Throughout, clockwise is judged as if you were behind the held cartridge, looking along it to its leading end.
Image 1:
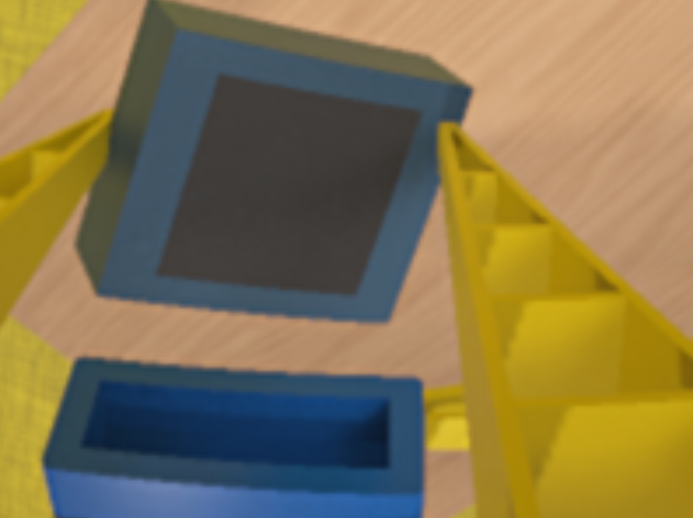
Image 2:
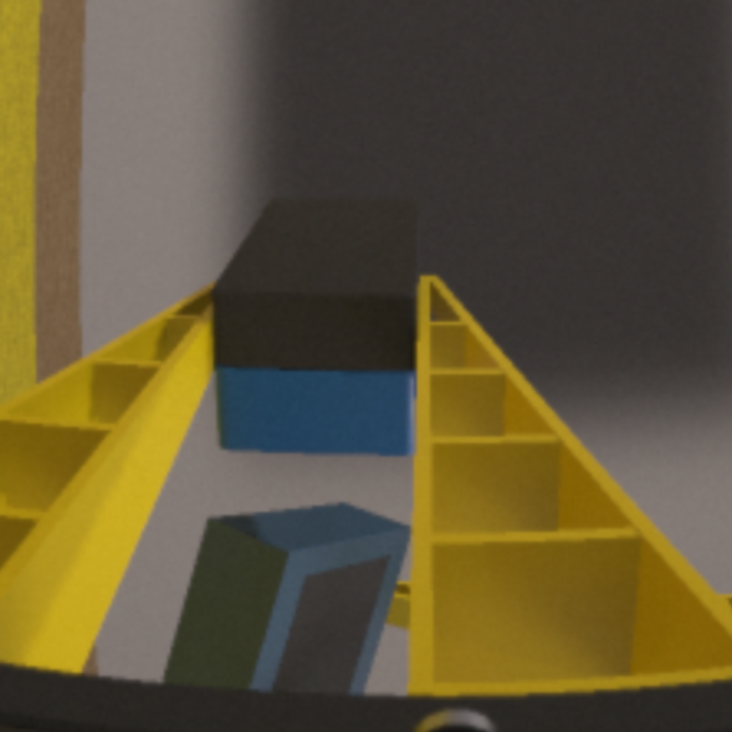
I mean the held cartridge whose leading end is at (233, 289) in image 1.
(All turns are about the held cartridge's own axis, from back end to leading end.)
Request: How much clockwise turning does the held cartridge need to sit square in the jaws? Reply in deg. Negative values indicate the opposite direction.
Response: 27
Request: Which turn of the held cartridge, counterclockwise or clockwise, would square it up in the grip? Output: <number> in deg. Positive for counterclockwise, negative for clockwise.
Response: -27
